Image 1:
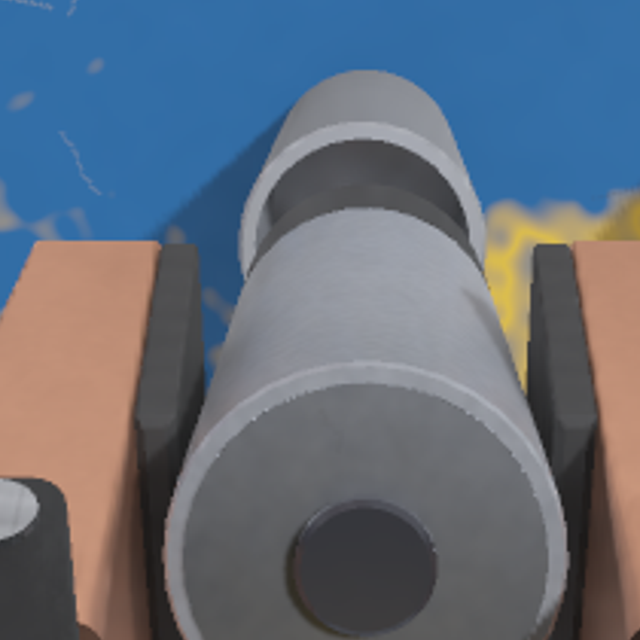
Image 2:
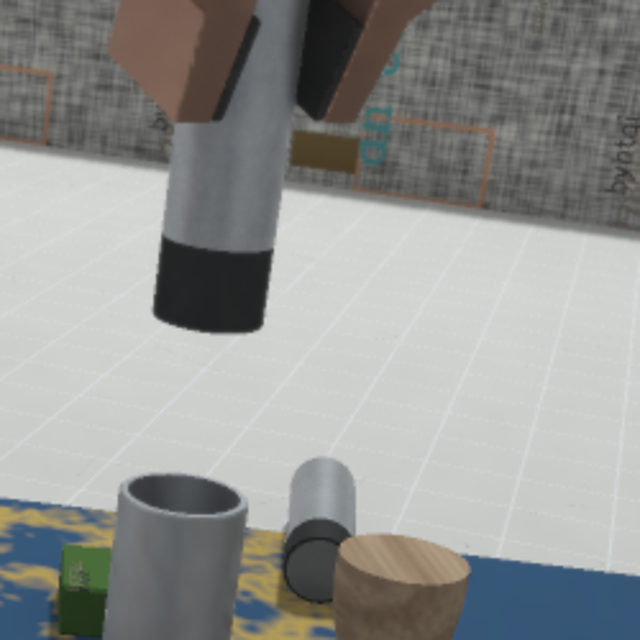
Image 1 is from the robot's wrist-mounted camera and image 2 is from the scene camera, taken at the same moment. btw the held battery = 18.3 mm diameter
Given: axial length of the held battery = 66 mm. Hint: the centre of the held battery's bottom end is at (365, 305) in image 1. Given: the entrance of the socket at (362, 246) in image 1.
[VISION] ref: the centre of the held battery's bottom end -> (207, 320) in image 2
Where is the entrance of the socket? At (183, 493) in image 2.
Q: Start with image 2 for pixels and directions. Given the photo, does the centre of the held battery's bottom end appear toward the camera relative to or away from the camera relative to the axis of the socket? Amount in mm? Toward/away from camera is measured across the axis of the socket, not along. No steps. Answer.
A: away, 0.3 mm
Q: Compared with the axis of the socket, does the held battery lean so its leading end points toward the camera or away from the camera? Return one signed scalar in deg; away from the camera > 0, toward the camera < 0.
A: 0.1
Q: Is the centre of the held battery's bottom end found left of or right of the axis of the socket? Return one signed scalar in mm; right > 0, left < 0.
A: 0.3
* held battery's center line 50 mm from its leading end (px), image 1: (365, 476)
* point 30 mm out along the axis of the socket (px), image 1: (360, 304)
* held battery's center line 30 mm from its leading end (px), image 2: (231, 138)
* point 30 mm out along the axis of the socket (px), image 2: (205, 323)
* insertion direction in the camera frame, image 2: [-0.09, 0.94, 0.32]
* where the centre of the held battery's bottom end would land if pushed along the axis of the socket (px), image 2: (185, 493)
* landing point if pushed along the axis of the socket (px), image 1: (367, 246)
